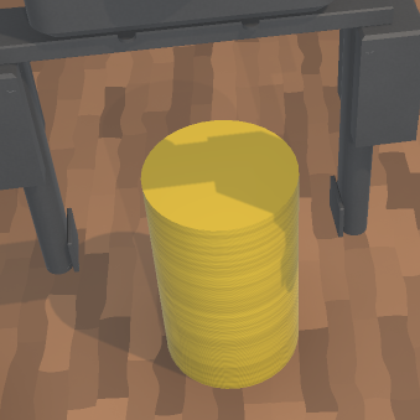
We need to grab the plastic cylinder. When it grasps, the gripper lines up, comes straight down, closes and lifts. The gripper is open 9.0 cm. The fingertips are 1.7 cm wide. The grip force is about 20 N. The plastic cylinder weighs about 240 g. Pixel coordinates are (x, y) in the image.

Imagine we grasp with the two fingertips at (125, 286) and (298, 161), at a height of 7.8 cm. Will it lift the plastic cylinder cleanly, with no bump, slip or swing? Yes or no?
Yes
